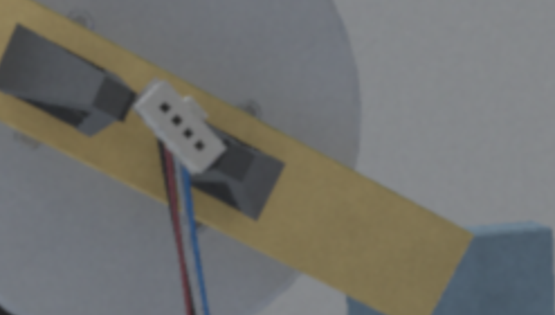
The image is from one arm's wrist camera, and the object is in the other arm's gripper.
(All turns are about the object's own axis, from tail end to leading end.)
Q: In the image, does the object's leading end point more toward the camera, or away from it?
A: Toward

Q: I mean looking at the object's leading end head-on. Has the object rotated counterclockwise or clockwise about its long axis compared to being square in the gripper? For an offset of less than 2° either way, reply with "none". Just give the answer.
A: Clockwise
